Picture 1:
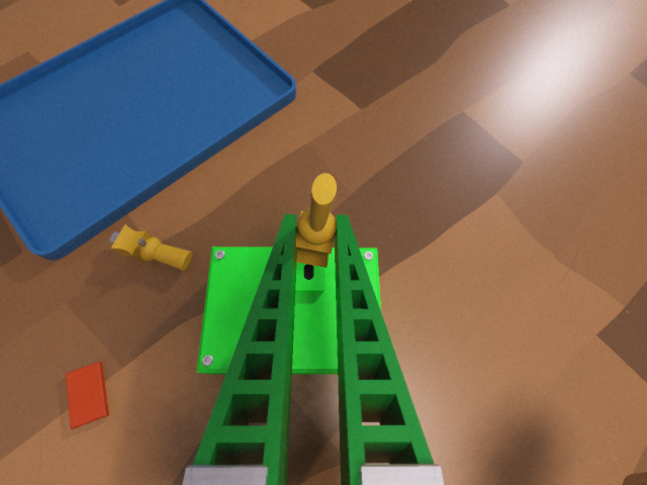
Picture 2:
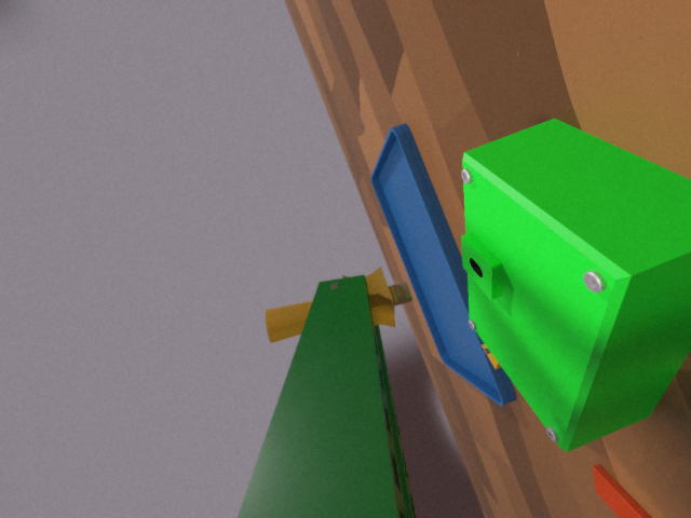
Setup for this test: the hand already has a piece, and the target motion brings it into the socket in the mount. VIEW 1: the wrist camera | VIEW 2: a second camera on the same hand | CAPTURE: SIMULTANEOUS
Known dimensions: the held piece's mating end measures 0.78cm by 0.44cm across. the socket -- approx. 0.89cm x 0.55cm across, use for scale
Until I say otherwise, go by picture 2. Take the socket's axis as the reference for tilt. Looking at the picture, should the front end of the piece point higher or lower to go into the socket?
higher
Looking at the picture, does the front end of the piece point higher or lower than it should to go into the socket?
lower
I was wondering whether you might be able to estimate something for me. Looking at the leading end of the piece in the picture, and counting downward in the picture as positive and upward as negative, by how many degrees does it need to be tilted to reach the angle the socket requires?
-8°
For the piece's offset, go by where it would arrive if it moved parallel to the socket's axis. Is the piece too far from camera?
No
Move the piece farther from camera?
Yes
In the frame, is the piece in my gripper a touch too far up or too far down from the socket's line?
up
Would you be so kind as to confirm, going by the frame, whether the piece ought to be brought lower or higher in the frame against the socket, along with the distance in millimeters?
Lower, 0.9 mm
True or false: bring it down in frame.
True
